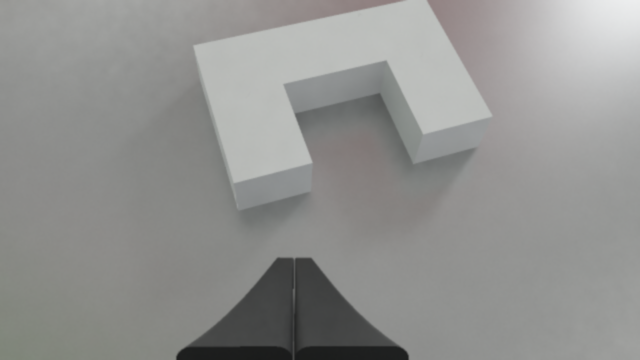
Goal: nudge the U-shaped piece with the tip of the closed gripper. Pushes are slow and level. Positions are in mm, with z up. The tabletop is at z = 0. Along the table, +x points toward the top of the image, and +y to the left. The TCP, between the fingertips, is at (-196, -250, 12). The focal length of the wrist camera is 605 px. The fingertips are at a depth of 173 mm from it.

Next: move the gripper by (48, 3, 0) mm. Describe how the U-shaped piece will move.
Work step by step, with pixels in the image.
The push goes from (294, 272) to (286, 133).
In the image, it goes mostly up.
The center of mass is at (333, 88). Projected to the push's height, it's at (334, 82).
The push's line passes left of the center of mass.
Pushing up, left of the center of mass, turns it clockwise.
Answer: It slides, and turns clockwise by about 15° (seen from above).

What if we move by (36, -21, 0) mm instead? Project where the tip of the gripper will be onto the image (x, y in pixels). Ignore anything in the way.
(363, 168)

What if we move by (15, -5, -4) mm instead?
(312, 230)
